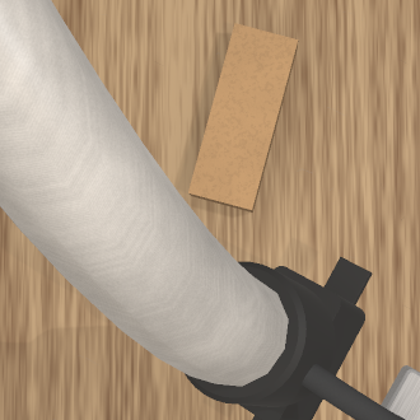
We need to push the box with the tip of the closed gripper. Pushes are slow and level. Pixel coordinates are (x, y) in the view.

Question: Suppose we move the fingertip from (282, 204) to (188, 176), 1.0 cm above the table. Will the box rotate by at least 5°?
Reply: Yes.
